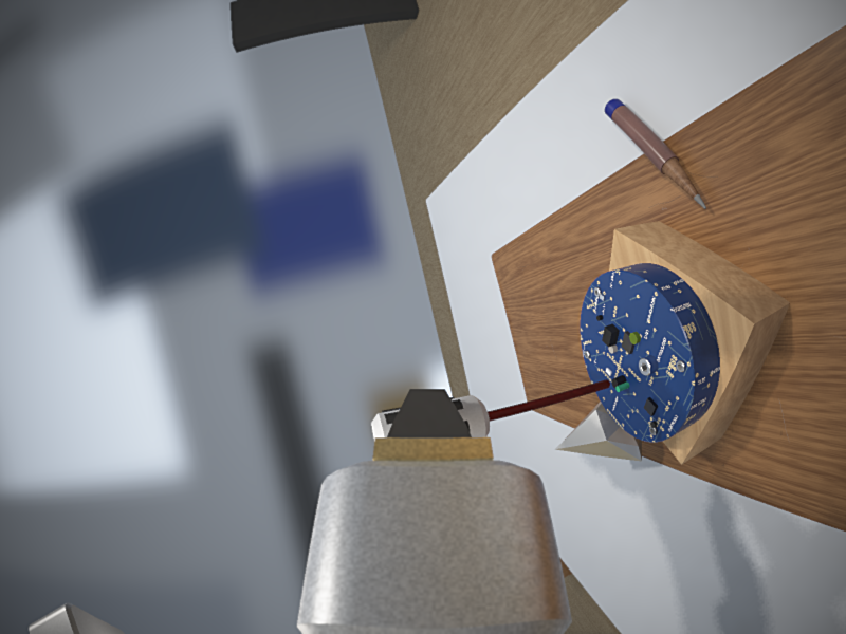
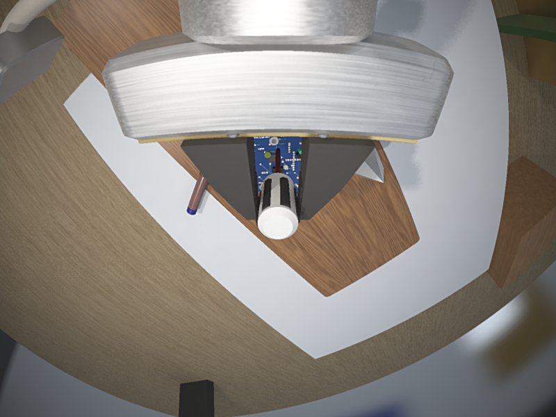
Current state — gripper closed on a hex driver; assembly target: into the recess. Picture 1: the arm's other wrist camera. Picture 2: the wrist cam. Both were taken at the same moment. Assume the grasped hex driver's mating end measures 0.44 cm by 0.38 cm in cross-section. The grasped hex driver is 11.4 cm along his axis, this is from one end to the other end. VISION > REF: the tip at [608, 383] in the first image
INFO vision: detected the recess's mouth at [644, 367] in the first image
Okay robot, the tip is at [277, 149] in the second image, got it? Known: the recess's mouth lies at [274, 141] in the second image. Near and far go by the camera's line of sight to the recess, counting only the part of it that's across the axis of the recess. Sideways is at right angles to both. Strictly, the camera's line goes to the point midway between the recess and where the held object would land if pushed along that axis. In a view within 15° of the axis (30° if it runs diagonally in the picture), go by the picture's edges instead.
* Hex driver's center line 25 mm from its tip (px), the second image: [277, 160]
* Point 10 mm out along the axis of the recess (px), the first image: [630, 373]
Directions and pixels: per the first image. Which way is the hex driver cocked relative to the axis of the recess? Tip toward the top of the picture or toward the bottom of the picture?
Down
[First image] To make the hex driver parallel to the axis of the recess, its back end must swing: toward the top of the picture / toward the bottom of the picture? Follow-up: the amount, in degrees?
Down, 4°
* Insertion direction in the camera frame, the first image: [0.96, -0.25, 0.15]
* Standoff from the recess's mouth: 25 mm
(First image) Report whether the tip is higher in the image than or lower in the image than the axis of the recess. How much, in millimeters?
0 mm
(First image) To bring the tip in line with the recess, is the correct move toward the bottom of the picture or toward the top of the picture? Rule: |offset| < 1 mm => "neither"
neither
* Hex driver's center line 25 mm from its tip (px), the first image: [567, 395]
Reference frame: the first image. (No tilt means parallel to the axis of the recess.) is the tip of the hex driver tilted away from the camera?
yes
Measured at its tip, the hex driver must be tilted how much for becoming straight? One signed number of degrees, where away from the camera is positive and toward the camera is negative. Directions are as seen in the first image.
-6°
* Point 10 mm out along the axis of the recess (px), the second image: [275, 144]
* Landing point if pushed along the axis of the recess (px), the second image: [274, 141]
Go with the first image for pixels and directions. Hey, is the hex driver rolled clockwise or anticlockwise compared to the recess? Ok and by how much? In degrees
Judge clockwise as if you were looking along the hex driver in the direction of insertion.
Hard to tell from this view: somewhere between 26° clockwise and 24° anticlockwise. A closer look or another angle would help.
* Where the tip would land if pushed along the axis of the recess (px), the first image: [643, 368]
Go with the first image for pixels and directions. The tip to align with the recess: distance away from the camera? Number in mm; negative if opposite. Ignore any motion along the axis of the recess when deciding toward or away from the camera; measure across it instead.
-1
